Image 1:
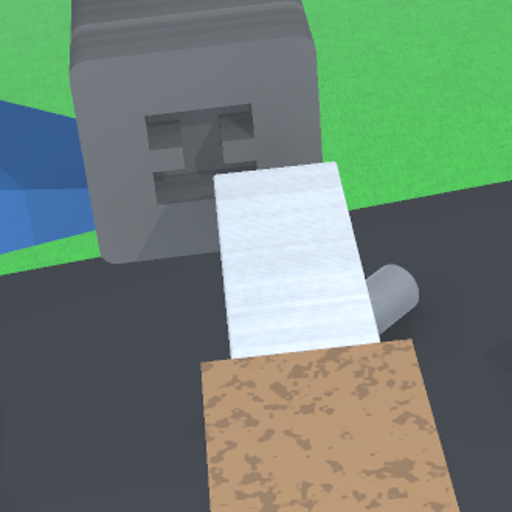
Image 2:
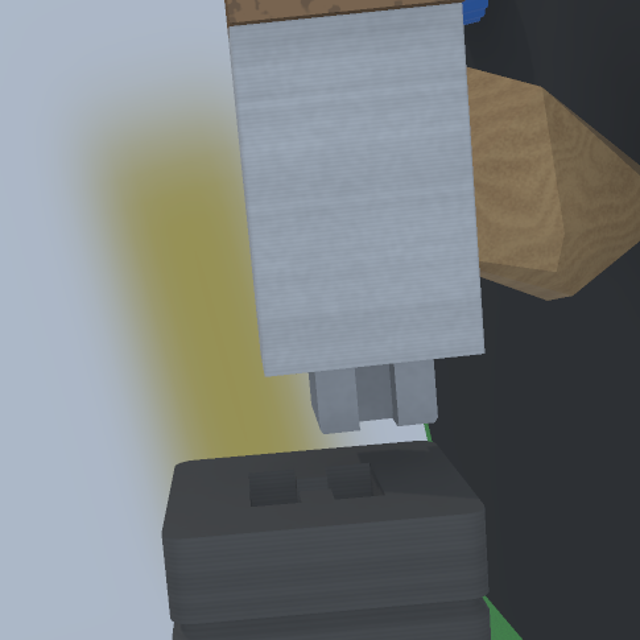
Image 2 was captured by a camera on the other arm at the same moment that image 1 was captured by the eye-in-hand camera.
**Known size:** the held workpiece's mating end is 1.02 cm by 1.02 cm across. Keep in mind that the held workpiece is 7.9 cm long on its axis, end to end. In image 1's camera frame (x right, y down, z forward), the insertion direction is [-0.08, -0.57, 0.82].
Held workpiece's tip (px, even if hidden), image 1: (276, 217)
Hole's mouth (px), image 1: (203, 155)
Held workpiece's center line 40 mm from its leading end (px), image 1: (321, 486)
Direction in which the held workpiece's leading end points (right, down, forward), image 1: [-0.06, -0.55, 0.83]
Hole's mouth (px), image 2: (313, 483)
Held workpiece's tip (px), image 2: (372, 416)
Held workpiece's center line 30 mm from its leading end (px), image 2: (343, 75)
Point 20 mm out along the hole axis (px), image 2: (295, 248)
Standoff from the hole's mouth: 4.0 mm
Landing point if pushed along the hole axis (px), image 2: (375, 458)
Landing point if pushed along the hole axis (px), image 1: (272, 196)

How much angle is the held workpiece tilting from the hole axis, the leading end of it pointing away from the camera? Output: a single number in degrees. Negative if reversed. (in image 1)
1

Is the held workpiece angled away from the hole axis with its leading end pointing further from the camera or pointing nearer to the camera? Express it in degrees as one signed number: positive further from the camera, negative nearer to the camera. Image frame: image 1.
1

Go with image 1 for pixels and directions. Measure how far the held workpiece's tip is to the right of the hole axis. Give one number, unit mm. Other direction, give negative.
6.5

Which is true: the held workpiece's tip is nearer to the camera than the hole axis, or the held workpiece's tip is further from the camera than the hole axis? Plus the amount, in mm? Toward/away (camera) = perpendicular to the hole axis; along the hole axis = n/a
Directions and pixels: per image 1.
Further, 6.5 mm

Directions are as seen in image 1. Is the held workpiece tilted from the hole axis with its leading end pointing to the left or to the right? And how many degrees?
Right, 1 degree

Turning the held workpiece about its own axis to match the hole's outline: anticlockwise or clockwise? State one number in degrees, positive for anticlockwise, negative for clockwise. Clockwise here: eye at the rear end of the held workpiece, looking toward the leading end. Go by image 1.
0

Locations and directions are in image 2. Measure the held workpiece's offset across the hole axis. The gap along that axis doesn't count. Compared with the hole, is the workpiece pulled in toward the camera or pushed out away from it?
Pushed out

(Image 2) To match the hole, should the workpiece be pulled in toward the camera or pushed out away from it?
Pulled in
